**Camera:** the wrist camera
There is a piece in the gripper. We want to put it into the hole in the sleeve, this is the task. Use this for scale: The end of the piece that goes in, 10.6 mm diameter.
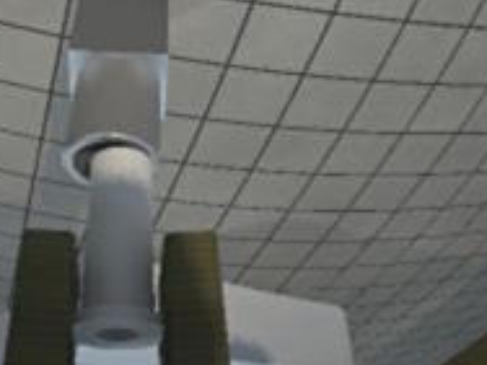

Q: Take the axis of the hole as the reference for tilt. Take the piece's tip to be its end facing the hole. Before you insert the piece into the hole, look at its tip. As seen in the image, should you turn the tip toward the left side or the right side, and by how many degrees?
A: The right side, 3 degrees
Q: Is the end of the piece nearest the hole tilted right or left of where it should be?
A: left
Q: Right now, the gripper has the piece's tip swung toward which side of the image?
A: Left
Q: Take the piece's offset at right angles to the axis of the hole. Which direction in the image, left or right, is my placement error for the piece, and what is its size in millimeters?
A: Right, 1.9 mm
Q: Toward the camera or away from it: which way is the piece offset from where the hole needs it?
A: Toward
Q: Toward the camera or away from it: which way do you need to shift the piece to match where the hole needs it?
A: Away
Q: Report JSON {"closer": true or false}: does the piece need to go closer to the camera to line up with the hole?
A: {"closer": false}
